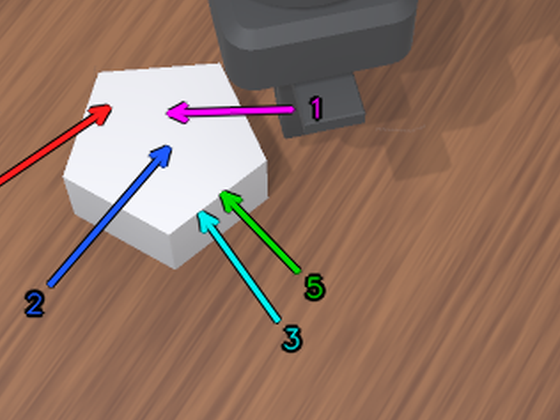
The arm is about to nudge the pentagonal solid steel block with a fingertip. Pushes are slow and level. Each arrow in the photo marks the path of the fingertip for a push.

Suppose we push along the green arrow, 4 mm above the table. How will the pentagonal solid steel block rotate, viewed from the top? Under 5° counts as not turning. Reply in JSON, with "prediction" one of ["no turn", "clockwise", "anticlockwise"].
{"prediction": "anticlockwise"}
